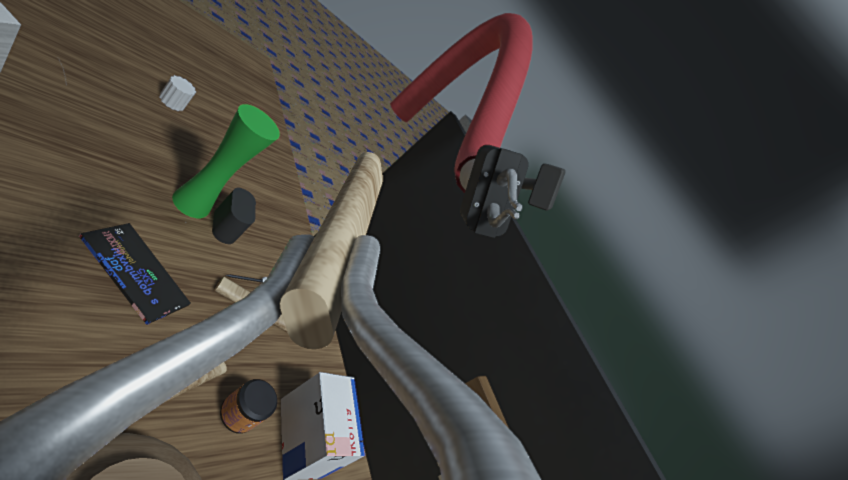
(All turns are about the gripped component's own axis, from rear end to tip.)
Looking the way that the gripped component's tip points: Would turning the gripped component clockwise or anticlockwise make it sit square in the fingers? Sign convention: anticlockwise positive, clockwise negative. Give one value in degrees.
-5

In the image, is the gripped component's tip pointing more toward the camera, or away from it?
away

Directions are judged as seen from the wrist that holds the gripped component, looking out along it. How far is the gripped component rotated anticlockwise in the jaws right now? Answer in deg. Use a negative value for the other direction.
5

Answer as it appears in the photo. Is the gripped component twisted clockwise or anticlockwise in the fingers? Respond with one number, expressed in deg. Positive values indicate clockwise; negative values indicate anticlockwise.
-5

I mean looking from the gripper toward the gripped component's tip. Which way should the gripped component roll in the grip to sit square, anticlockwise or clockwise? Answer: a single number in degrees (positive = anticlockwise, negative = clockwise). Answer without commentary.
-5
